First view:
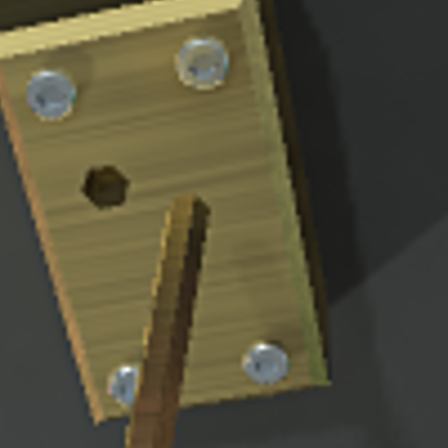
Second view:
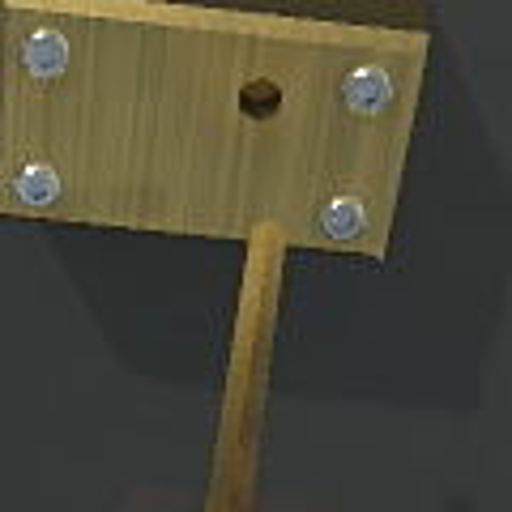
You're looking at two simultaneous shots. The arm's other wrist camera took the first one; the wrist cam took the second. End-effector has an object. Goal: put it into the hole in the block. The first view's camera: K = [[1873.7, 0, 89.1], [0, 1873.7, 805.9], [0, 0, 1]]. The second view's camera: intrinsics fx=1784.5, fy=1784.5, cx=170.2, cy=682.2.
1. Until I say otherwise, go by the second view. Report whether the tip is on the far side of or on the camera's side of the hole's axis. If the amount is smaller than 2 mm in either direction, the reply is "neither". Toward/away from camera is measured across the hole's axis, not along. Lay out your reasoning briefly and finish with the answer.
The second view: tip at (268, 236), hole at (260, 99)
The first view: tip at (188, 210), hole at (105, 187)
Let g be the gap along the axis, d the offset away from the second view's camera, and s the offset to the right in the second view
s ≈ 0.3 mm
In the second view it looks 13.1 mm out along the axis: 0.42 g + 0.91 d = 13.1
In the first view it looks 0.7 mm out along the axis: 0.49 g - 0.47 d - 0.74 s = 0.7
Solving: g = 10.9 mm, d = 9.4 mm
Final answer: far side
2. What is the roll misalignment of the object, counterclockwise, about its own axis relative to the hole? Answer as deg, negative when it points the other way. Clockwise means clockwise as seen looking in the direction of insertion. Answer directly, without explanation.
0
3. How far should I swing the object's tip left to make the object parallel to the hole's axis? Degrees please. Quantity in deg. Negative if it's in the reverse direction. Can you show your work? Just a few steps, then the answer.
Tip at (268, 236)
30 mm back along its center line: (247, 380)
If it were straight, that would be at (274, 405)
The difference has a component of 26.2 px left
At about 11.47 px/mm, that's 26.2 / 11.47 = 2.3 mm
Its tail end leans asin(2.3 / 30) = 4° that way, so its tip points right
Final answer: 4
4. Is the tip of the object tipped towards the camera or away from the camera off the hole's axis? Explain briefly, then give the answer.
Tip at (268, 236)
30 mm back along its center line: (247, 380)
If it were straight, that would be at (274, 405)
The difference has a component of 25.1 px towards the camera
At about 9.67 px/mm, that's 25.1 / 9.67 = 2.6 mm
Its tail end leans asin(2.6 / 30) = 5° that way, so its tip points away from the camera
Final answer: away
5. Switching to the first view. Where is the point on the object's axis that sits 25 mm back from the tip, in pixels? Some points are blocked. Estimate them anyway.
(157, 393)
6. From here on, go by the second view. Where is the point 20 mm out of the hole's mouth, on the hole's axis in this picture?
(263, 194)
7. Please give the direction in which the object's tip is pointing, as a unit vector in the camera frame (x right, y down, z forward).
[0.10, -0.61, 0.78]
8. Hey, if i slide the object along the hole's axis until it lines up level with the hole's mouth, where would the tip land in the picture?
(266, 185)
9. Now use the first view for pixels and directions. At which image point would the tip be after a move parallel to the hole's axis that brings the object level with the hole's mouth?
(194, 150)
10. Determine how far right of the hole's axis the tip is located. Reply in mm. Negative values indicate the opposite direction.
7.9
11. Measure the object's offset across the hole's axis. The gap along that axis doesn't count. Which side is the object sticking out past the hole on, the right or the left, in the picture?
right
